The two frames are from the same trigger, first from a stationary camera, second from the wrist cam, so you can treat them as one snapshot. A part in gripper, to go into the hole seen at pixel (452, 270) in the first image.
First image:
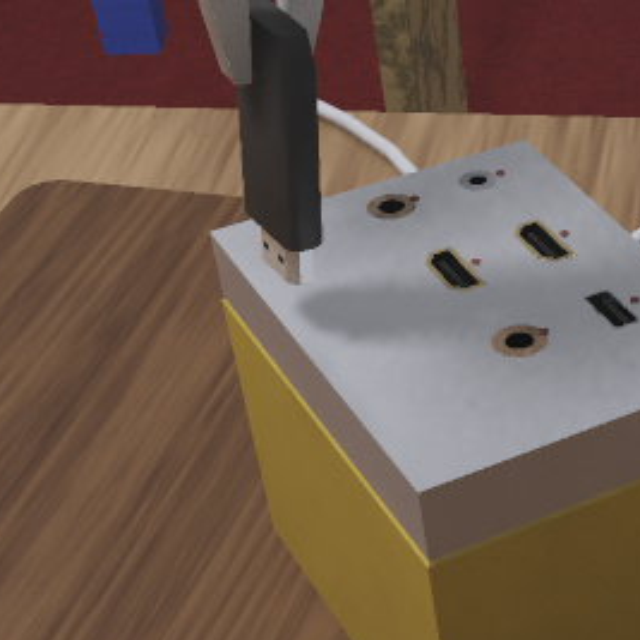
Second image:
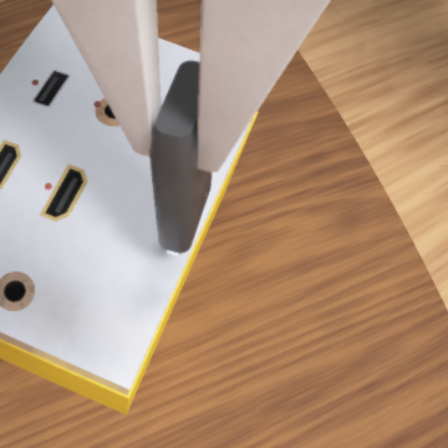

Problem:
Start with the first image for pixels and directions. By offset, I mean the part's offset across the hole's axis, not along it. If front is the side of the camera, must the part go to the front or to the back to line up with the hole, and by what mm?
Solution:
To the back, 9.8 mm.

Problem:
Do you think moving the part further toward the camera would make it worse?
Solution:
Yes

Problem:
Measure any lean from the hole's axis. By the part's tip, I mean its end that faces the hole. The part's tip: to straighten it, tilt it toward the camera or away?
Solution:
Away, by 2°.

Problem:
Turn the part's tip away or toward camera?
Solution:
away

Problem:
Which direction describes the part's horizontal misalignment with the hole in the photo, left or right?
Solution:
Left

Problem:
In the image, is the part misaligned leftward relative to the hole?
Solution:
Yes

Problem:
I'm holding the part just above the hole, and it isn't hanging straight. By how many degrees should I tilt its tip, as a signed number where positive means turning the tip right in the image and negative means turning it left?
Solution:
7°

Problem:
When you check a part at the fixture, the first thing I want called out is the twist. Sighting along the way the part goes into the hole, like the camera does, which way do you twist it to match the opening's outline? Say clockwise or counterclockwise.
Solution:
clockwise

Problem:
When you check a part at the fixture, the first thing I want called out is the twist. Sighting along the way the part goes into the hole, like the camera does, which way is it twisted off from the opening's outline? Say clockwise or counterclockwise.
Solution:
counterclockwise

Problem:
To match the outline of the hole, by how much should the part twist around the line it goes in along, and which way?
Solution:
Clockwise, 6°.
